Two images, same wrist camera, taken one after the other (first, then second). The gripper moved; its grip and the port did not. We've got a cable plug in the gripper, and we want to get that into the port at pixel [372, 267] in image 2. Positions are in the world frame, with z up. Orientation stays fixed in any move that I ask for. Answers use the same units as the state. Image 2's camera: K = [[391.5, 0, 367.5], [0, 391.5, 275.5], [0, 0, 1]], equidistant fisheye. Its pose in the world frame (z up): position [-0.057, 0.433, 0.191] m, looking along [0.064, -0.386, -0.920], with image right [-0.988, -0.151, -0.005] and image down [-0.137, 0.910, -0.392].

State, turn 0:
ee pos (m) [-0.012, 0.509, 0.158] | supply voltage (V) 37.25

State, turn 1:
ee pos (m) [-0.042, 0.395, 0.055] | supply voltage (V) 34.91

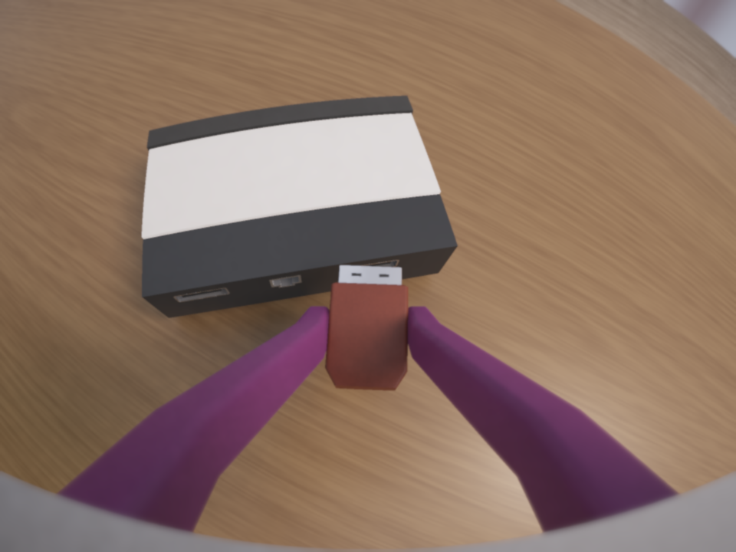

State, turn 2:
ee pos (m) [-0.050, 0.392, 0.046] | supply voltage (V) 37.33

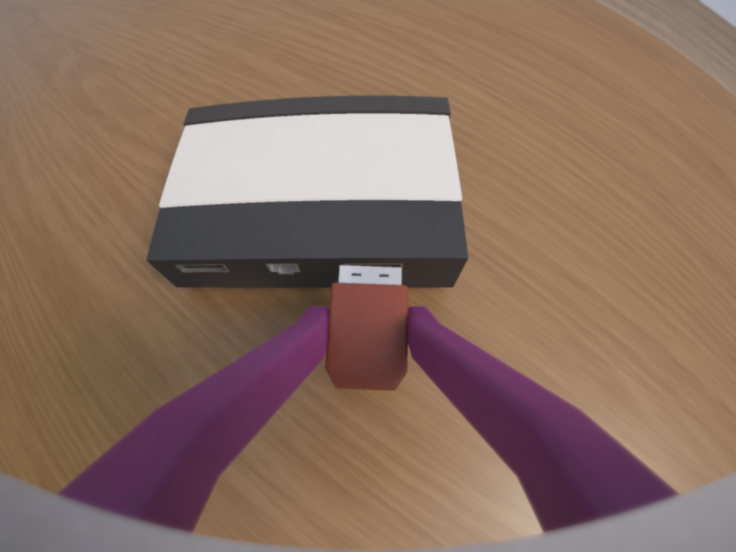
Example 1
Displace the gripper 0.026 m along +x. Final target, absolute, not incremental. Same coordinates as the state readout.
[-0.024, 0.392, 0.046]
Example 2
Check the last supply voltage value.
37.33 V
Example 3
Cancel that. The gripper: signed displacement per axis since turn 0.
[-0.038, -0.117, -0.112]
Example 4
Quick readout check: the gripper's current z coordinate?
0.046 m
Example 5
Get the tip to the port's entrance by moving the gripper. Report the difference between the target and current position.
[0.000, -0.009, -0.017]
